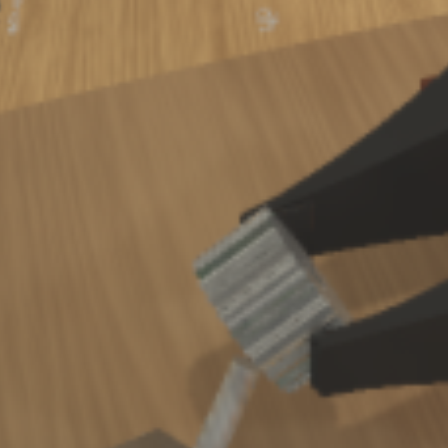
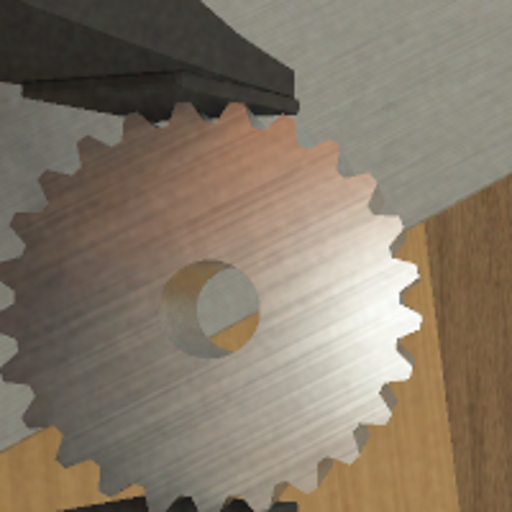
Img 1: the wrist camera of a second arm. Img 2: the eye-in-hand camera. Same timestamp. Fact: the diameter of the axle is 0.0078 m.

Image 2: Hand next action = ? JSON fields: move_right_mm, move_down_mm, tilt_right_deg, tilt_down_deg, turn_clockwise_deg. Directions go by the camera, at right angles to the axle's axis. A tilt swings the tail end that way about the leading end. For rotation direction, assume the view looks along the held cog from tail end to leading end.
{"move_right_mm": -7.8, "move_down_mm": 0.4, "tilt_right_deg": 21, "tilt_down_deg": 19, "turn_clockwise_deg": 0}
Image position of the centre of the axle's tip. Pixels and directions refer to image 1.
(247, 364)
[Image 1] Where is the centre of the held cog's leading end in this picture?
(243, 325)
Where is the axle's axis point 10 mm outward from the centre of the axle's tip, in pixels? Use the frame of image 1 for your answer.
(263, 328)
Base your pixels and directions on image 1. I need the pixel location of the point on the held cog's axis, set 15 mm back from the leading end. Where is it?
(295, 288)
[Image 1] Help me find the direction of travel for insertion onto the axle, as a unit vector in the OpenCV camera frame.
[-0.42, 0.90, 0.09]
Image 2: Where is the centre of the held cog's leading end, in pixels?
(240, 309)
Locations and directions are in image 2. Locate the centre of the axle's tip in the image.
(144, 298)
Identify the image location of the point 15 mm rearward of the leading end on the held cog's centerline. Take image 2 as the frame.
(219, 309)
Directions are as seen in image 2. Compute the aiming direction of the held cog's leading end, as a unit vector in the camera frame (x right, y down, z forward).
[-0.13, 0.01, 0.99]
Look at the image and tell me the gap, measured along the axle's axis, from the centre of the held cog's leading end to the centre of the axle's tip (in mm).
10
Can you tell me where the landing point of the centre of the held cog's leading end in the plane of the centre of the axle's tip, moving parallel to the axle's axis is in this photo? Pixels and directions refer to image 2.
(214, 283)
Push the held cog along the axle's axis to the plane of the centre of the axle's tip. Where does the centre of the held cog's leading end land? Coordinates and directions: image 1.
(226, 364)
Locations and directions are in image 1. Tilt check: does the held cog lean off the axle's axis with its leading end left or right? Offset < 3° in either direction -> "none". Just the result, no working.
left
